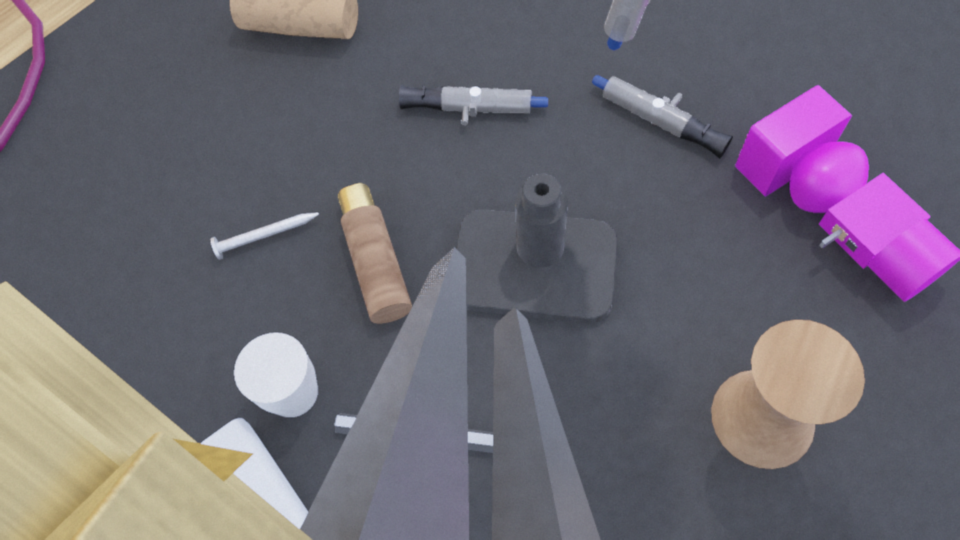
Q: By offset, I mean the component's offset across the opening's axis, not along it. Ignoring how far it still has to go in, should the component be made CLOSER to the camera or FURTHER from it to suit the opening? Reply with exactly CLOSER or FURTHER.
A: CLOSER
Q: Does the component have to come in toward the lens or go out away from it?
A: in
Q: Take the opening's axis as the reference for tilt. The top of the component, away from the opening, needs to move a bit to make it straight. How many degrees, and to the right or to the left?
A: 10° to the left
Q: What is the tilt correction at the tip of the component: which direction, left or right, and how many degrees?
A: Right, 10°
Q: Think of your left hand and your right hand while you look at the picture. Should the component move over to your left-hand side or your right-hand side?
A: It should move over to the left-hand side.
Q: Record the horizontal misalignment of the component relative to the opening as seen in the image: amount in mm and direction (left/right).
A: 15.4 mm right
